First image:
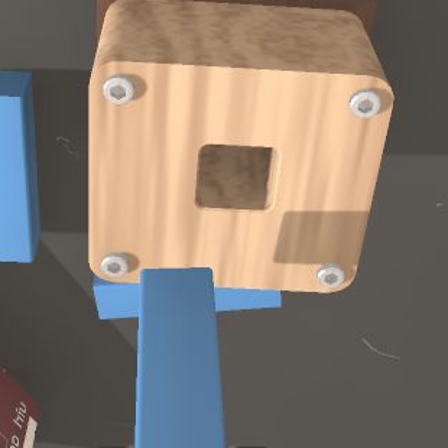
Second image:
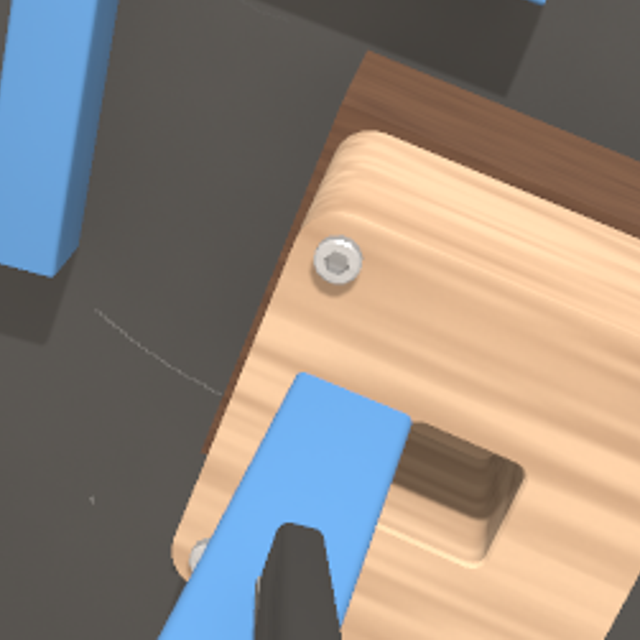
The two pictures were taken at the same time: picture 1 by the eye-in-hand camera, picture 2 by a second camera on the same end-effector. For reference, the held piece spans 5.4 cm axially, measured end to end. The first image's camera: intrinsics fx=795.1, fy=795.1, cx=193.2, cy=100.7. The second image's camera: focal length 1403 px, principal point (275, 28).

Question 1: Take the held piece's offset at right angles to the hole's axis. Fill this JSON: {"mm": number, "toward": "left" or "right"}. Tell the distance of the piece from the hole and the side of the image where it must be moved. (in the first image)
{"mm": 12.2, "toward": "right"}

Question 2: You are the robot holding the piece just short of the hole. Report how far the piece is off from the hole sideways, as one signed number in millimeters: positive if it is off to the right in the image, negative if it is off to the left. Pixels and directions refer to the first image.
-12.2 mm

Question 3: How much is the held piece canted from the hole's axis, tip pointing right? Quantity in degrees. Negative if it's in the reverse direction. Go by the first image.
-1.8

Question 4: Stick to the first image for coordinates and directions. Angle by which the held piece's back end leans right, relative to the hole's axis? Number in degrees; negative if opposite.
1.8

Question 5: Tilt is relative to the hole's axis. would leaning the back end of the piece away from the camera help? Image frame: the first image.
no

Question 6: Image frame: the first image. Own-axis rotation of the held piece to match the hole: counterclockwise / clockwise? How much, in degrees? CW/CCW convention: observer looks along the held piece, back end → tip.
clockwise, 3.8°

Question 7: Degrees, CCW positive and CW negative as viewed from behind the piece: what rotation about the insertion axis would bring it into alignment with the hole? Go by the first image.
-3.8°

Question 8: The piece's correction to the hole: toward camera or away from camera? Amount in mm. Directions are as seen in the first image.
Toward camera, 14.4 mm.

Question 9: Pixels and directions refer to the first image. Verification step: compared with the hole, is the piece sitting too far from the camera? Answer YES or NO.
YES
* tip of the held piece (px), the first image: (176, 293)
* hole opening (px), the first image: (237, 179)
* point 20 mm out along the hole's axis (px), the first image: (242, 246)
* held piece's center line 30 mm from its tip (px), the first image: (179, 438)
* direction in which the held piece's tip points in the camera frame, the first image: [-0.03, -0.56, 0.83]
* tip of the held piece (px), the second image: (337, 443)
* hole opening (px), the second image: (444, 495)
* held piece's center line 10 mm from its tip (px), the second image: (315, 495)
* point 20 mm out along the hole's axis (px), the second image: (430, 601)
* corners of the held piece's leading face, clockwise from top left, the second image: (297, 369), (414, 417), (377, 516), (264, 468)
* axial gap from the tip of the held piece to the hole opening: 16.1 mm
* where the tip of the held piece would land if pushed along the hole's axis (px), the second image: (358, 371)
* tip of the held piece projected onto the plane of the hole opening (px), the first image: (178, 238)
